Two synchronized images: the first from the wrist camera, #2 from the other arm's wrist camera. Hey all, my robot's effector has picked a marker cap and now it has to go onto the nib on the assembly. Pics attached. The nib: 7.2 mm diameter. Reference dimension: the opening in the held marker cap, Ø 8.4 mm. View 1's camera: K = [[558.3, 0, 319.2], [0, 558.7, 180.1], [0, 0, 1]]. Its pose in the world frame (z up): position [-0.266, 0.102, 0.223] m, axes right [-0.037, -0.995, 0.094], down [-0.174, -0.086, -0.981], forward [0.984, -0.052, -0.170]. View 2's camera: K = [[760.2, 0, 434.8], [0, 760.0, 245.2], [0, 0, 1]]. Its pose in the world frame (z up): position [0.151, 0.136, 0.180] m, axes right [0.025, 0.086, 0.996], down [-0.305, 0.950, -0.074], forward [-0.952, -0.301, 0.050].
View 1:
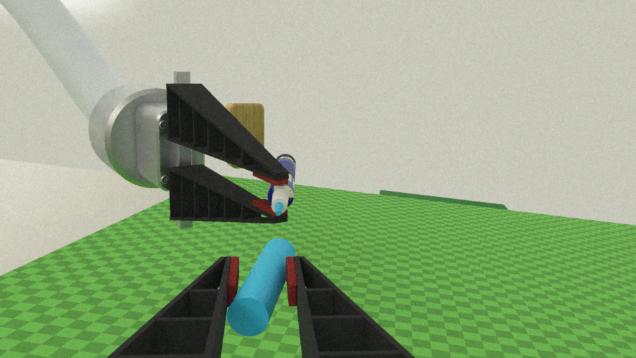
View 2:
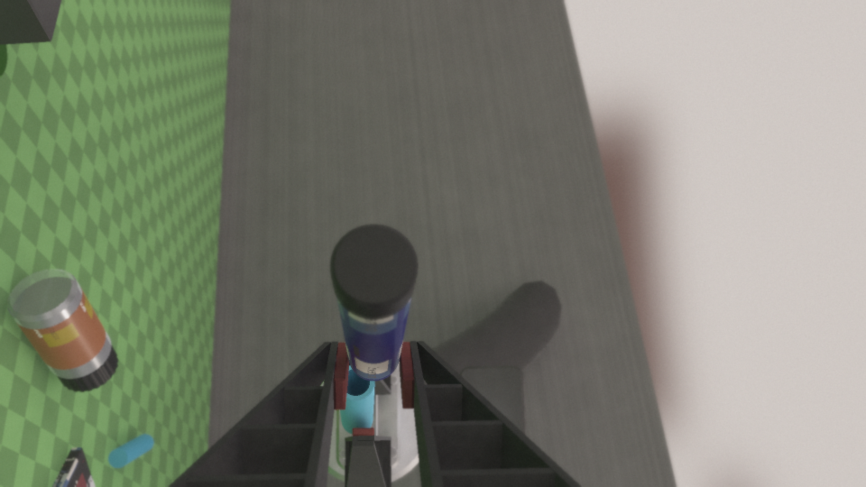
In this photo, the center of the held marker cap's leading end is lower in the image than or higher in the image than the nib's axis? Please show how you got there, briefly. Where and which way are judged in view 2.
Leading end at [355, 382], nib at [374, 372]
Gap along the axis ≈ 30.5 mm
Pushed straight on, it lands at [353, 366]
Its miss has a component of 6.6 px toward the top of the picture
Scale that way ≈ 3.83 px/mm
Offset = 6.6 / 3.83 = 1.7 mm
Answer: Higher
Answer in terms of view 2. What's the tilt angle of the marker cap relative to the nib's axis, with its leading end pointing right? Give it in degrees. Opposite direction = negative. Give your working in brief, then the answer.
Leading end at [355, 382]
30 mm back along its center line: [356, 407]
If it were straight, that would be at [357, 394]
The difference has a component of 0.8 px left
At about 2.99 px/mm, that's 0.8 / 2.99 = 0.3 mm
Its back end leans asin(0.3 / 30) = 1° that way, so its leading end points right
Answer: 1
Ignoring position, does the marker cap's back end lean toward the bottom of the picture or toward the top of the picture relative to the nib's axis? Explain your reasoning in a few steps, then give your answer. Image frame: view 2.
Leading end at [355, 382]
30 mm back along its center line: [356, 407]
If it were straight, that would be at [357, 394]
The difference has a component of 12.8 px toward the bottom of the picture
At about 3.02 px/mm, that's 12.8 / 3.02 = 4.2 mm
Its back end leans asin(4.2 / 30) = 8° that way, so its leading end points toward the top of the picture
Answer: Down
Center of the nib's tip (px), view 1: [278, 213]
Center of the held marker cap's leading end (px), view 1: [279, 253]
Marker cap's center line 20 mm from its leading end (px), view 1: [268, 276]
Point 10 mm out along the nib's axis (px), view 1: [277, 220]
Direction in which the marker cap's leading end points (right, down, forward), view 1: [0.11, -0.23, 0.97]
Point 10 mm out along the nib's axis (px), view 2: [374, 378]
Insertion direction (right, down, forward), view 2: [0.08, -0.31, -0.95]
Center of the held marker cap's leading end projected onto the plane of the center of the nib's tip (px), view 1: [282, 226]
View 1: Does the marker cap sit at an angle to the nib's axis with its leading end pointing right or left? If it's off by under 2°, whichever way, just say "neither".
Right
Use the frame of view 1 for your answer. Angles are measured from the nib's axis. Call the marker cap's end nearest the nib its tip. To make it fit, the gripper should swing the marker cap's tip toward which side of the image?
Left
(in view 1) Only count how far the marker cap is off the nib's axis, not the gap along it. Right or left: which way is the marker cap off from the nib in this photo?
It's off to the right.
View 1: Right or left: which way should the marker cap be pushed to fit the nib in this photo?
It should be pushed to the left.
